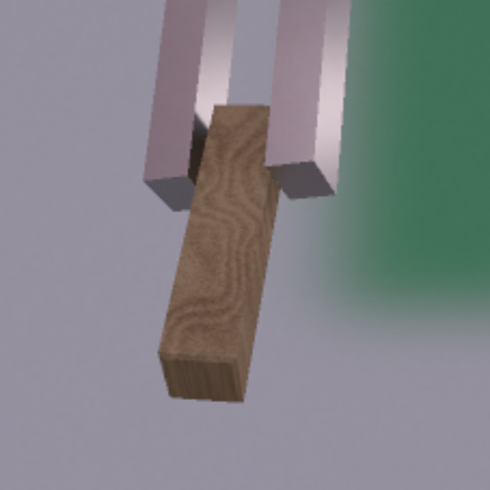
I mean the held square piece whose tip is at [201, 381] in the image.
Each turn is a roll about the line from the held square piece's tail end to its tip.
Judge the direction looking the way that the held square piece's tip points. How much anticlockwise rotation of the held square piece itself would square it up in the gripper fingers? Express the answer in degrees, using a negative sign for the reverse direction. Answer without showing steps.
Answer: -14

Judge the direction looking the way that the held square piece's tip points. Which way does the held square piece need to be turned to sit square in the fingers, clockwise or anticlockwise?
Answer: Clockwise

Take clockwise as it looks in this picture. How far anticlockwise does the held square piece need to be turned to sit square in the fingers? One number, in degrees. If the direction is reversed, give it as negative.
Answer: 14

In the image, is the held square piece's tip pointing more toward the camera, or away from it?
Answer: Toward

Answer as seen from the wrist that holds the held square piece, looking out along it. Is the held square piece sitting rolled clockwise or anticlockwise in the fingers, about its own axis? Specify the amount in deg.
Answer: Anticlockwise, 14°
